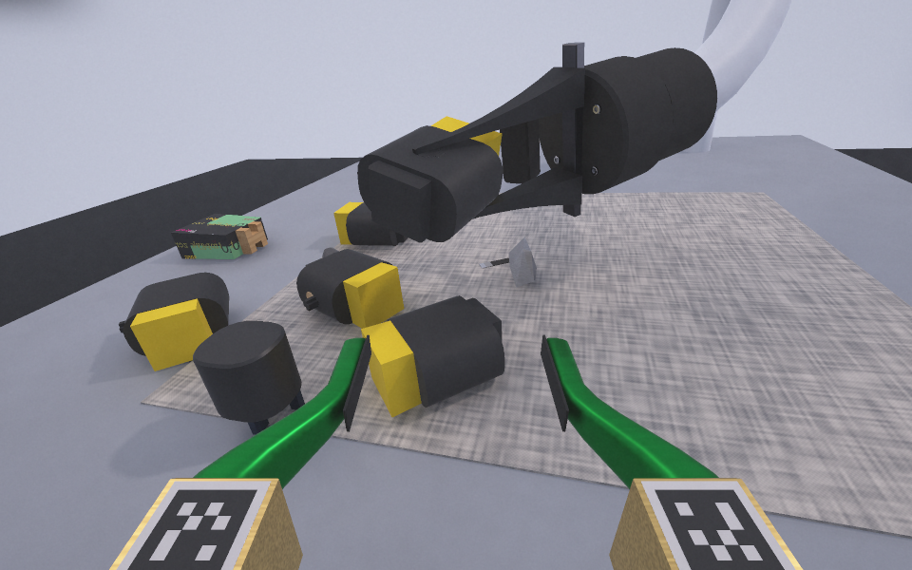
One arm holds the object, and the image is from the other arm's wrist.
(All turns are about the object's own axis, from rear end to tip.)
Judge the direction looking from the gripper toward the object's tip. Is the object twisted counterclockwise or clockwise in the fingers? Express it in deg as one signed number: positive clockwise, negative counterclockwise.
-15

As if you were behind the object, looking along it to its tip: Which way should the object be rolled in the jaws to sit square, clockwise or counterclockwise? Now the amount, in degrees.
clockwise, 15 degrees

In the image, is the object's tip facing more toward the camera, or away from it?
toward
